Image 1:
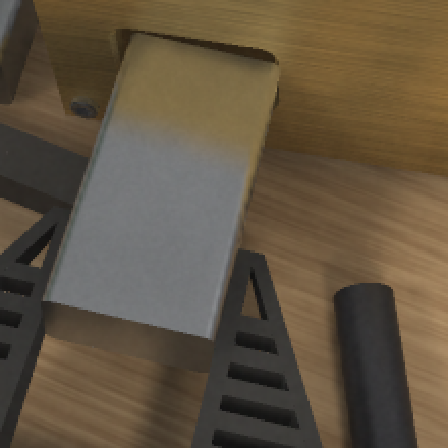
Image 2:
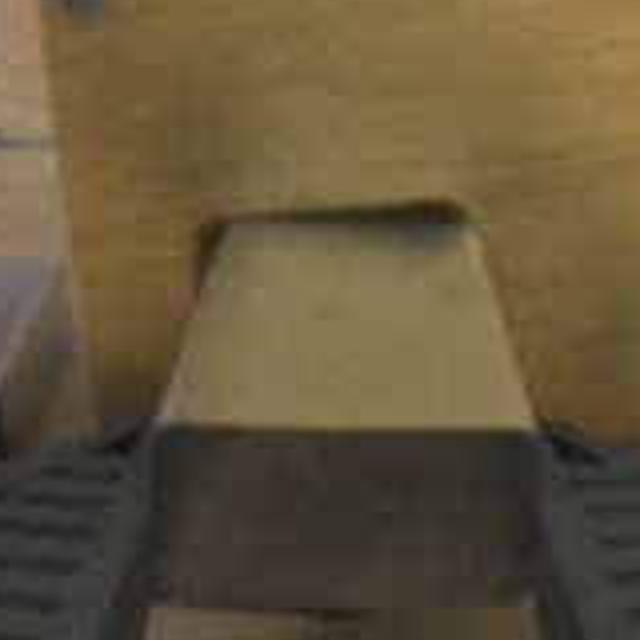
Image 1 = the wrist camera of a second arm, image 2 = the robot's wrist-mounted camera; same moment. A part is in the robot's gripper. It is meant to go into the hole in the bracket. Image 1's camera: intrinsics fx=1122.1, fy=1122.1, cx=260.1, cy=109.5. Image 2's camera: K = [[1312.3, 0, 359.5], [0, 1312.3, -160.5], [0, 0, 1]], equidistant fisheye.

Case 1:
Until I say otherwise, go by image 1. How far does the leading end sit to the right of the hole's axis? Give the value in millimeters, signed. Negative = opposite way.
2
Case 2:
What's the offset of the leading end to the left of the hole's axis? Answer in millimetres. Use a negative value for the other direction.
-2
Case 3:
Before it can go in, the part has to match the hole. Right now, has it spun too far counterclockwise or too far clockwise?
clockwise
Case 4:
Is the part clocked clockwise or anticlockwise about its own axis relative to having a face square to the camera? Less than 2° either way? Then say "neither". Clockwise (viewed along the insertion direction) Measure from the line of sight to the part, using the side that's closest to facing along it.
anticlockwise
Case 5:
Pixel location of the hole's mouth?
(195, 70)
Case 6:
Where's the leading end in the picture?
(203, 72)
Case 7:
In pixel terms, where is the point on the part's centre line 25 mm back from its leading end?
(173, 176)
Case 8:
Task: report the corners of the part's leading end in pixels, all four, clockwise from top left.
(130, 30), (281, 64), (272, 111), (130, 79)
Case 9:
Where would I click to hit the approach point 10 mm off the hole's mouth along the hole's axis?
(183, 110)
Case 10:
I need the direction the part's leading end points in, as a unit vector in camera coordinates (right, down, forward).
[0.20, -0.81, 0.55]
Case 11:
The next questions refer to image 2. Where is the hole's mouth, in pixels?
(334, 291)
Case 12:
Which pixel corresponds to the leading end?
(348, 290)
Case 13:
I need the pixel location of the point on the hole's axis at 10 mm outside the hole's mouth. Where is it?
(333, 319)
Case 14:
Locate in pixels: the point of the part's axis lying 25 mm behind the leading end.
(347, 368)
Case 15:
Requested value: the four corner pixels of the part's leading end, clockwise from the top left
(223, 220), (476, 225), (471, 355), (223, 351)
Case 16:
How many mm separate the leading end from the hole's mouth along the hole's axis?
0 mm
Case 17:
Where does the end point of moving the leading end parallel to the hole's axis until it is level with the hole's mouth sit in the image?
(348, 290)
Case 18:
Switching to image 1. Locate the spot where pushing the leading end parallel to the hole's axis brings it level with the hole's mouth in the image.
(203, 71)
